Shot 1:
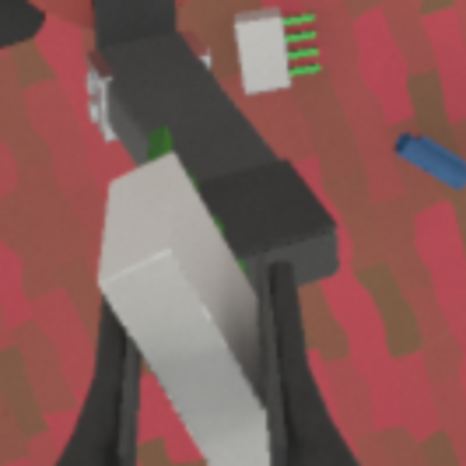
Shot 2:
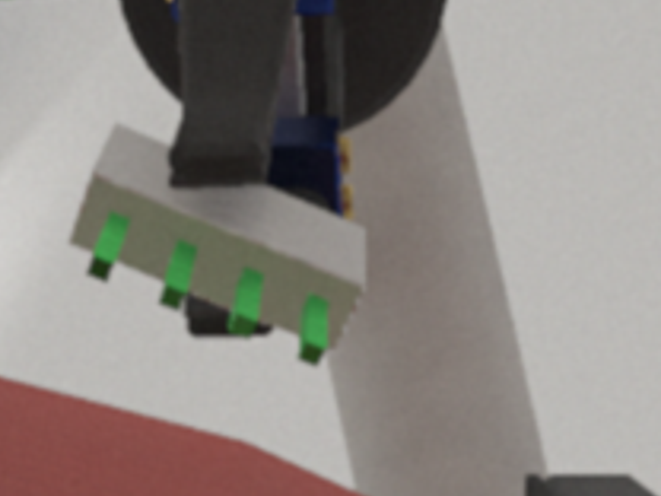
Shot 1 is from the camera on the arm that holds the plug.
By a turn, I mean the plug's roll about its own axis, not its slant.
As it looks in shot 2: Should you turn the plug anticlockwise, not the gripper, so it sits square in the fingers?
Yes
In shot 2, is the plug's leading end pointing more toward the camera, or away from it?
Toward
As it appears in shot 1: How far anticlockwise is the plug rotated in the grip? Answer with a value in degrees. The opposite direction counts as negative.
26
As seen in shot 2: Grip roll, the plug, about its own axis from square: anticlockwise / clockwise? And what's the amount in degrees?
26° clockwise
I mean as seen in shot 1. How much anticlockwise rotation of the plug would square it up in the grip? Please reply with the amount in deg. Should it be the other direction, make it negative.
-26
